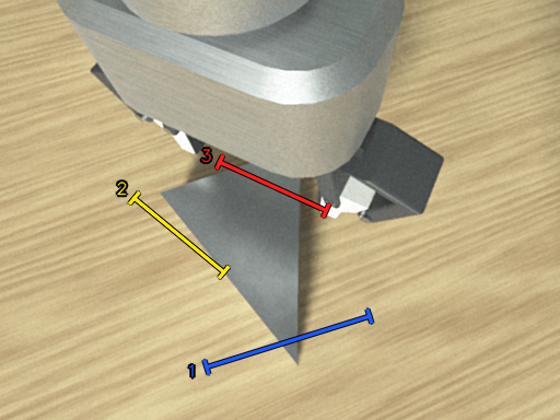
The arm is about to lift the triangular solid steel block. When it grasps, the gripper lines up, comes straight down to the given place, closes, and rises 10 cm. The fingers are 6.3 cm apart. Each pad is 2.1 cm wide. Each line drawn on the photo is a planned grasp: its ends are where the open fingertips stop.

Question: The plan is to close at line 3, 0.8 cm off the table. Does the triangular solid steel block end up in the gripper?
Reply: No.
